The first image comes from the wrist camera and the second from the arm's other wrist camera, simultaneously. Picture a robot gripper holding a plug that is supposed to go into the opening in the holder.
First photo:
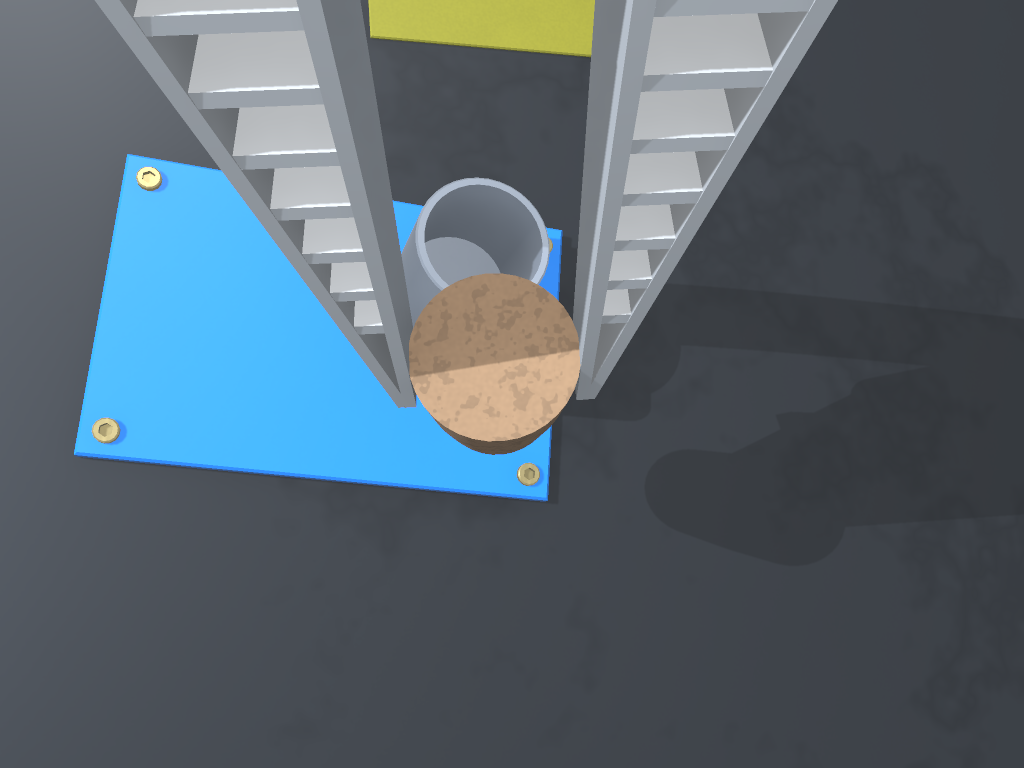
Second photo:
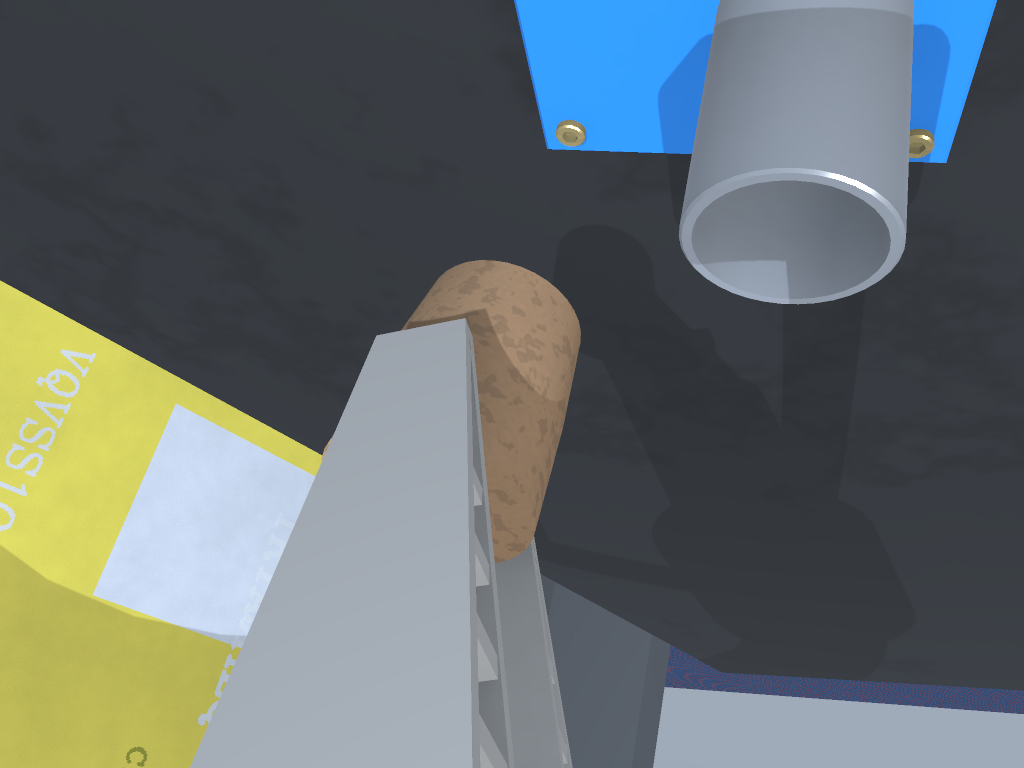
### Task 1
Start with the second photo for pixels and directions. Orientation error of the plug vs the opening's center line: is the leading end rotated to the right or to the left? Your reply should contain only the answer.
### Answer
right

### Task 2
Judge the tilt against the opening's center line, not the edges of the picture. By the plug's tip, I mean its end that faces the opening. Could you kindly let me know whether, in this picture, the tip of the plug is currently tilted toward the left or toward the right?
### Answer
The tip is tilted toward the right.

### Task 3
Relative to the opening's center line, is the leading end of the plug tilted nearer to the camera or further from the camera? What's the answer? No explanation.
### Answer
further

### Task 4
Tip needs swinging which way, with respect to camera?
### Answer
Toward the camera.

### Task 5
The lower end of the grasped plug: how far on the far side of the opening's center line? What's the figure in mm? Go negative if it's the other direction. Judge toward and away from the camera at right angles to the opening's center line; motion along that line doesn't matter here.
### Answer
6.6

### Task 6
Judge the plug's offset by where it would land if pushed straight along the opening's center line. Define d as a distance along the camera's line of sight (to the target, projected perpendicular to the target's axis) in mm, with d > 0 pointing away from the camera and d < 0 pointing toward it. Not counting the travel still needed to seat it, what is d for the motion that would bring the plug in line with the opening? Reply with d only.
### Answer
-6.6

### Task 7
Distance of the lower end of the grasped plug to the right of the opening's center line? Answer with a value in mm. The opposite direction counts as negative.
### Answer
-33.1

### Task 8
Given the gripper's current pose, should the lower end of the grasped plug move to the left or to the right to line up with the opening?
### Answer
right
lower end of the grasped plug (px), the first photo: (496, 396)
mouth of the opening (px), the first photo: (484, 241)
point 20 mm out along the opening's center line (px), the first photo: (512, 200)
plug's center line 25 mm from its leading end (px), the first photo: (494, 361)
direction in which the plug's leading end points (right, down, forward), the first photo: [-0.01, 0.21, 0.98]
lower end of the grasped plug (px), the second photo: (503, 323)
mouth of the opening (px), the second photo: (787, 244)
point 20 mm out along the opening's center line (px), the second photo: (772, 384)
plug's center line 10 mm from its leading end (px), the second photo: (479, 377)
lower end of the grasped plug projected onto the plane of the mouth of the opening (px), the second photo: (527, 233)
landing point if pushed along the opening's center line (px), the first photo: (476, 411)

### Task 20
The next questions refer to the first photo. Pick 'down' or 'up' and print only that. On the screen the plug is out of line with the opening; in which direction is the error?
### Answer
down

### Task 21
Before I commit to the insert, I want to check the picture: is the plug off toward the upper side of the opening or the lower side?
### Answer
It's off toward the lower side in the picture.
